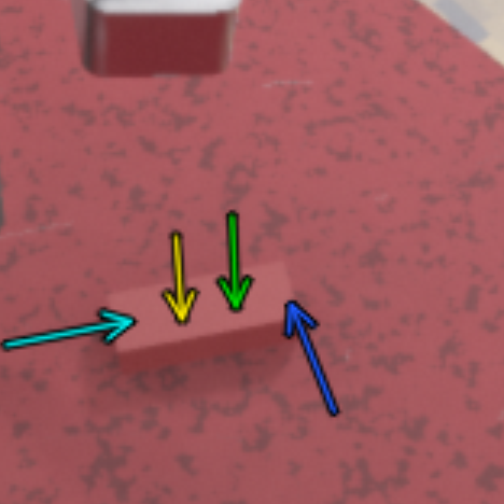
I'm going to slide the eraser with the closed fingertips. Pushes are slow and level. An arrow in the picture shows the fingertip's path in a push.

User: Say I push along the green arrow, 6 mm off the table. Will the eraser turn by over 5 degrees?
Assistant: Yes.
